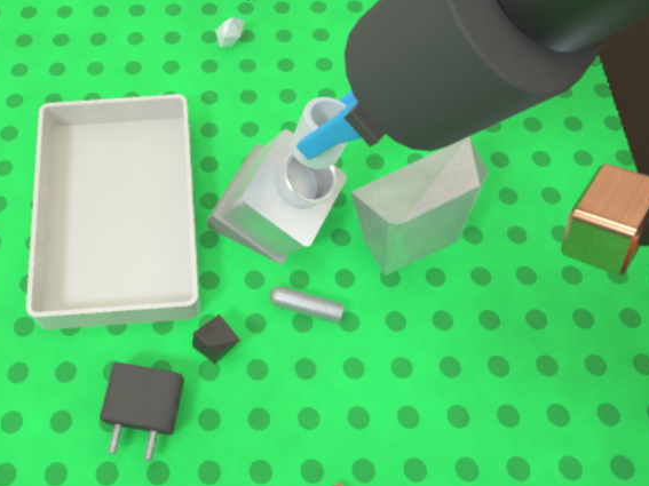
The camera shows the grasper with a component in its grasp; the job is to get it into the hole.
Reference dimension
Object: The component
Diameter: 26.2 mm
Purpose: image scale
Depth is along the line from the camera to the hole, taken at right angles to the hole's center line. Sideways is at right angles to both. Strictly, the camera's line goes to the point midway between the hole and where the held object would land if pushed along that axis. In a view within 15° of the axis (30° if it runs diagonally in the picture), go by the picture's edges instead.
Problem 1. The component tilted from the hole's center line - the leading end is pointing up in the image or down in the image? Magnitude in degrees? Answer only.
down, 20 degrees

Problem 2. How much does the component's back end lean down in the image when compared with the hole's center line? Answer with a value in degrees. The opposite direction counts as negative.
-20
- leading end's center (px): (314, 148)
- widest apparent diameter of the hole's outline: 50 px
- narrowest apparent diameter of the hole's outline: 42 px
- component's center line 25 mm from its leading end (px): (330, 117)
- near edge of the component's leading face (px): (297, 159)
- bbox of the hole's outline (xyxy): [289, 150, 333, 198]
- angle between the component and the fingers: 21 degrees
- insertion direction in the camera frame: [-0.35, 0.21, 0.91]
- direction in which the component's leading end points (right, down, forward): [-0.18, 0.50, 0.84]
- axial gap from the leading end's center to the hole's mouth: 14.3 mm
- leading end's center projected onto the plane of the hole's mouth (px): (302, 157)
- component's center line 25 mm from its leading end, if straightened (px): (339, 131)
